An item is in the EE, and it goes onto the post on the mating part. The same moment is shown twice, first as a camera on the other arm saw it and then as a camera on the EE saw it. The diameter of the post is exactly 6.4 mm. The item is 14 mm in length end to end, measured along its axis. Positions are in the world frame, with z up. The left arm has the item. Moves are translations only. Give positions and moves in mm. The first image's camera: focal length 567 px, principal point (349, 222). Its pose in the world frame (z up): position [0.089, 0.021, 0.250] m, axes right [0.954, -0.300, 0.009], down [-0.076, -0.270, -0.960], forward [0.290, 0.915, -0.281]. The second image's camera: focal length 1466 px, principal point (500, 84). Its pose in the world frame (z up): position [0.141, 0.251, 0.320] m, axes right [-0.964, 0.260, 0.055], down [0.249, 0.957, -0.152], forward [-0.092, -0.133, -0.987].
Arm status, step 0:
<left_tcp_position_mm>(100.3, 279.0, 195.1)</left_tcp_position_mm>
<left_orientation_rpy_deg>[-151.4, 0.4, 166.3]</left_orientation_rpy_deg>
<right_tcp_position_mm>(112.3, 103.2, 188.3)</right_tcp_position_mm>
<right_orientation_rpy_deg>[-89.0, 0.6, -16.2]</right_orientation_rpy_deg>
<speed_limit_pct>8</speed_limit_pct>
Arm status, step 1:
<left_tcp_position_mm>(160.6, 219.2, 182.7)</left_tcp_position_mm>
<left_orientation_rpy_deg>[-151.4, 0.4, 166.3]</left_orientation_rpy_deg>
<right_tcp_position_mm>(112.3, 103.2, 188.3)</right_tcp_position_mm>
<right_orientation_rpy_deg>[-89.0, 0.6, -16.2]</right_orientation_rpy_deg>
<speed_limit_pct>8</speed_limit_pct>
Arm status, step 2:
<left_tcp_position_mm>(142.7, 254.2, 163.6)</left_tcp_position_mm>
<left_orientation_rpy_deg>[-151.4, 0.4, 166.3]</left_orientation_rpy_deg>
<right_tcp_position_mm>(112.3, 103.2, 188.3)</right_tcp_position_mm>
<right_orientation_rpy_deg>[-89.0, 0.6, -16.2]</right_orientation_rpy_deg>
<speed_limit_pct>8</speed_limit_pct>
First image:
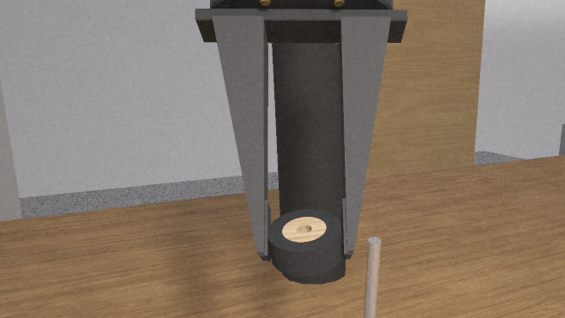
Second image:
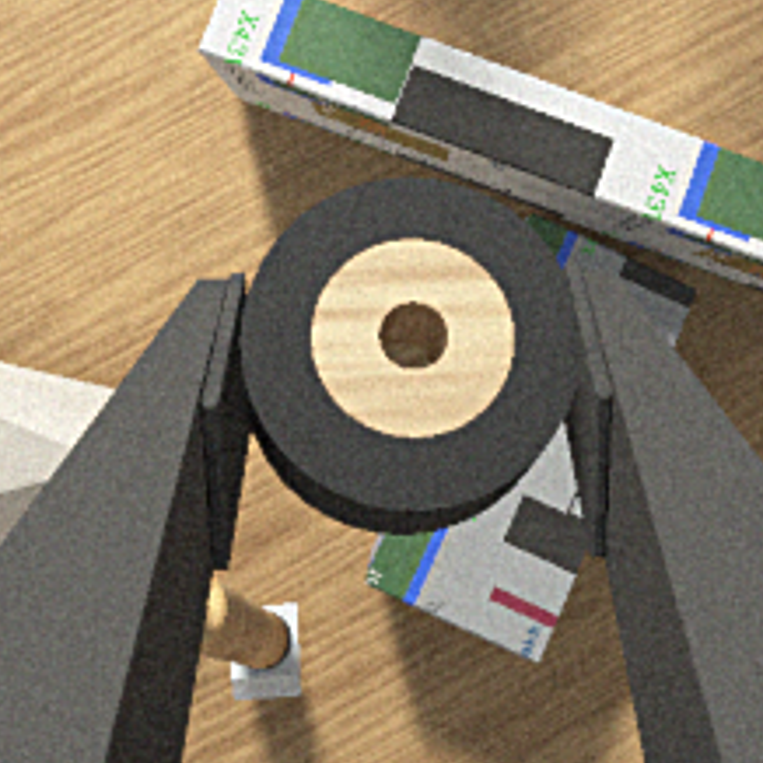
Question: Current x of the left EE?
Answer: 142.7
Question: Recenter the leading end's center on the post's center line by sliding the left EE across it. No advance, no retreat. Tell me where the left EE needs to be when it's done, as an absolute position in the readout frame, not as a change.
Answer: (178.2, 263.3, 167.8)
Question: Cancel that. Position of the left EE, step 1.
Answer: (160.6, 219.2, 182.7)
